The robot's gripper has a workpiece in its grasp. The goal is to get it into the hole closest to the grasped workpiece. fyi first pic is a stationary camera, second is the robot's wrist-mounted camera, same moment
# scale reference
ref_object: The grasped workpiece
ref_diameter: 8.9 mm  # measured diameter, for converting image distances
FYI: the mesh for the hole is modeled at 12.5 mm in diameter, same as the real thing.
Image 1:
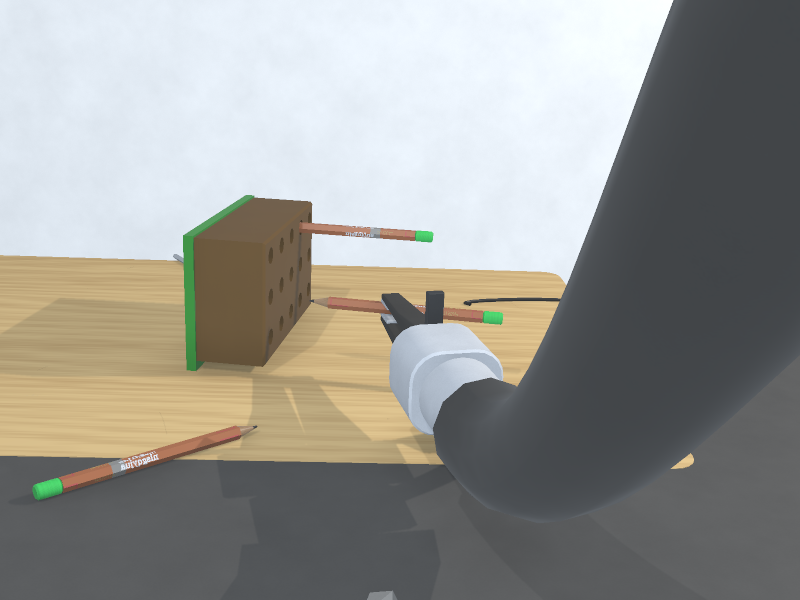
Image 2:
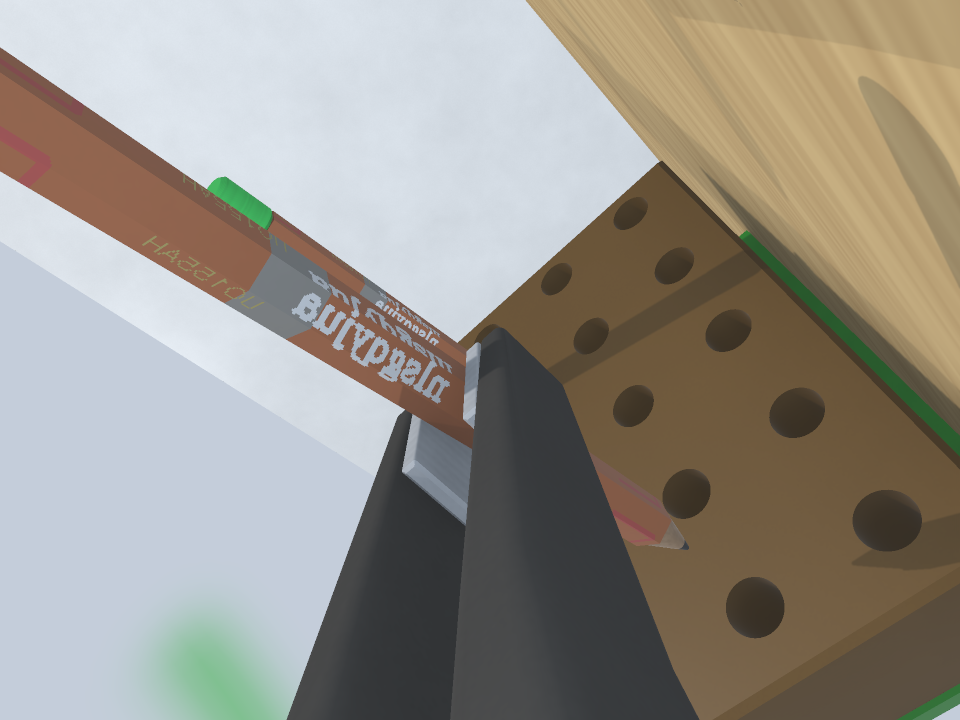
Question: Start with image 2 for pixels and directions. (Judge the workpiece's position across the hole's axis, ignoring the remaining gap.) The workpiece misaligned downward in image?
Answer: No
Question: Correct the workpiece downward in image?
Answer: Yes
